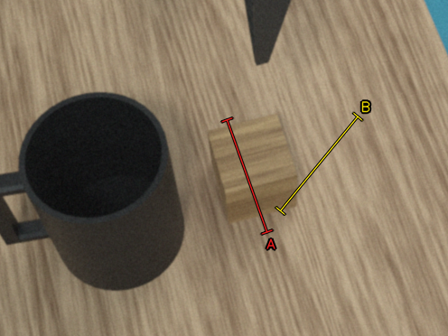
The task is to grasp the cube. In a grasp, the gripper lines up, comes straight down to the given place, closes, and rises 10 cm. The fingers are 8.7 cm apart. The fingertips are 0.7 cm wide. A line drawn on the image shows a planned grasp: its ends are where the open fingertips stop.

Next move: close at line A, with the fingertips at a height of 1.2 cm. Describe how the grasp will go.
It's held firmly, and lifts cleanly.
